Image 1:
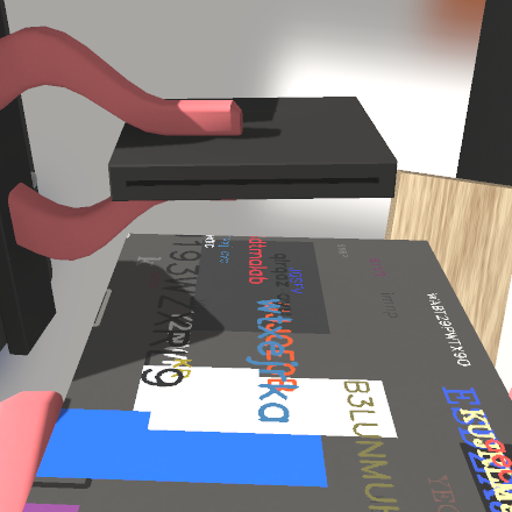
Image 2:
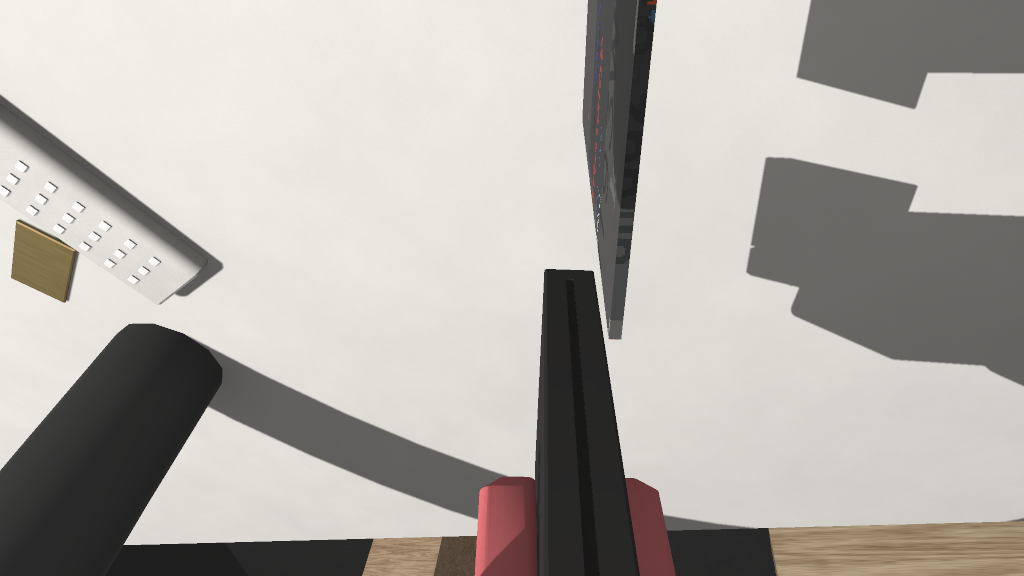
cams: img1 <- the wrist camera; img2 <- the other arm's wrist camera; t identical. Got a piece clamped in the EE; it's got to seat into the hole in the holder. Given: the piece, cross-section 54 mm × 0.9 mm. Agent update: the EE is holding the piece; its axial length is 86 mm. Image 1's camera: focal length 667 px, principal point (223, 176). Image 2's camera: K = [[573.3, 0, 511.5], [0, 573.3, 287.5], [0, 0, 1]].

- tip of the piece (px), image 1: (276, 238)
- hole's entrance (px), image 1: (252, 182)
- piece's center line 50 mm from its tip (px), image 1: (292, 443)
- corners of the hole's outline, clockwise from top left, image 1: (130, 180), (375, 177), (374, 183), (130, 186)
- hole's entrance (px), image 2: (577, 382)
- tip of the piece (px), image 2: (594, 192)
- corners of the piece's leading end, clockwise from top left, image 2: (582, 123), (588, 123), (619, 330), (607, 329)
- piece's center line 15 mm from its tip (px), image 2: (603, 48)
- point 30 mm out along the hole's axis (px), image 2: (598, 153)
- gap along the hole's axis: 24.6 mm
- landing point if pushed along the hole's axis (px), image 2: (578, 367)
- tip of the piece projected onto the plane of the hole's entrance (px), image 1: (267, 183)

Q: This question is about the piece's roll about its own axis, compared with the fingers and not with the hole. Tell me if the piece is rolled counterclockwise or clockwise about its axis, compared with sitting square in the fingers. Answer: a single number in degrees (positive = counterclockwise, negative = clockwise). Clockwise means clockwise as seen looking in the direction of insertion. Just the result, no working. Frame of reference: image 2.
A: -1.1

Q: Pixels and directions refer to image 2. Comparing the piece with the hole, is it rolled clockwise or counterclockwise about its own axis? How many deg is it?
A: clockwise, 1.1°

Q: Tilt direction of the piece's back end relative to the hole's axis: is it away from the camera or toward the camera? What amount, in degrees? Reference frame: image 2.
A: toward, 2.5°

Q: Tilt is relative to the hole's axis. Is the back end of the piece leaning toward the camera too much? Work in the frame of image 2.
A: Yes

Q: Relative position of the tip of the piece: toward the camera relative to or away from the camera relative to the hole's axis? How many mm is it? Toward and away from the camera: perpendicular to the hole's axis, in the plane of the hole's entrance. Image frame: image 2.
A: away, 3.2 mm

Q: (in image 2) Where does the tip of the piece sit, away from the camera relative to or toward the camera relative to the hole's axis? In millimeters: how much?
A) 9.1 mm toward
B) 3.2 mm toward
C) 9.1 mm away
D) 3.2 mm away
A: D

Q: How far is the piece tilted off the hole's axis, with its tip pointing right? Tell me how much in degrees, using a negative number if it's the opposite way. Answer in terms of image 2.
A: 1.5

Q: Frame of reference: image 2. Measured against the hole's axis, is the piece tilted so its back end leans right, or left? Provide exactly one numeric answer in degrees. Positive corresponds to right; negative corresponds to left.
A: -1.5

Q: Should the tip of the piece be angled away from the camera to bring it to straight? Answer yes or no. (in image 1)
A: no
